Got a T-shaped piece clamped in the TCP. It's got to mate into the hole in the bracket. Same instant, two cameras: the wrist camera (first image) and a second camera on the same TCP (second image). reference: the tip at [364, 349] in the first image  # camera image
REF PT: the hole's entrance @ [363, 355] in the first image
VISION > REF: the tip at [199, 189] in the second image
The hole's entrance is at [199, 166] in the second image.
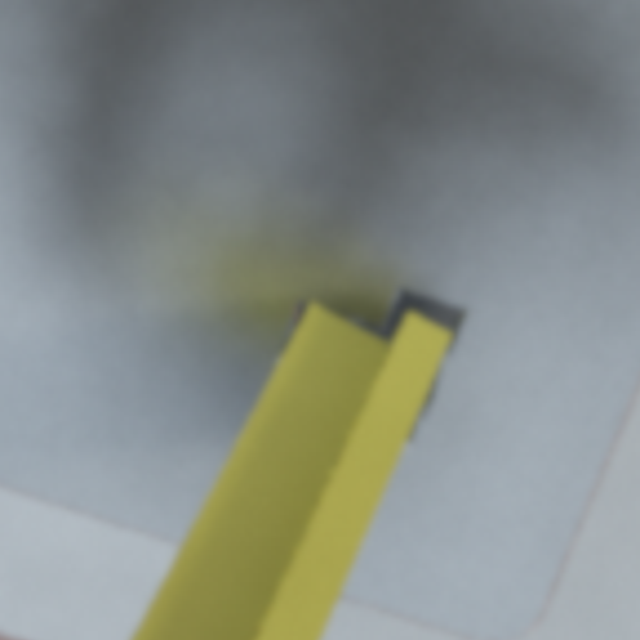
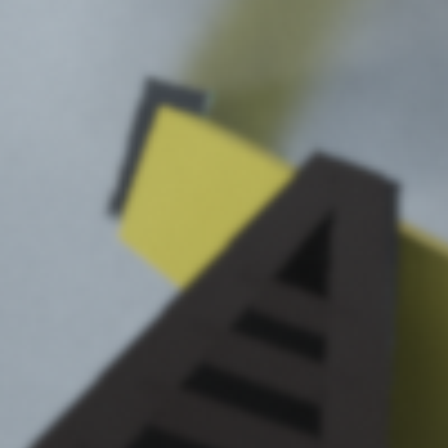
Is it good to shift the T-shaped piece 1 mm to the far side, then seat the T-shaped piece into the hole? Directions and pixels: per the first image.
Not yet. Swing the T-shaped piece's tail end 18 degrees right and 12 degrees to the near side, pivoting on its tip. Roll it 5 degrees counterclockwise, as seen from its tail end. Then make that move, and slide it straight in.
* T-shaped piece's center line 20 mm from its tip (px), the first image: [289, 503]
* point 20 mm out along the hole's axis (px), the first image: [373, 464]
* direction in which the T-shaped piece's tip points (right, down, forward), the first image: [0.38, -0.47, 0.80]
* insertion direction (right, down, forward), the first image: [0.09, -0.28, 0.96]
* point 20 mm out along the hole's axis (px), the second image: [190, 276]
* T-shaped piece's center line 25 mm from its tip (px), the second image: [290, 245]
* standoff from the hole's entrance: 2 mm
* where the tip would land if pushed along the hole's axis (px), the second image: [200, 180]
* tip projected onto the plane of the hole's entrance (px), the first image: [363, 341]
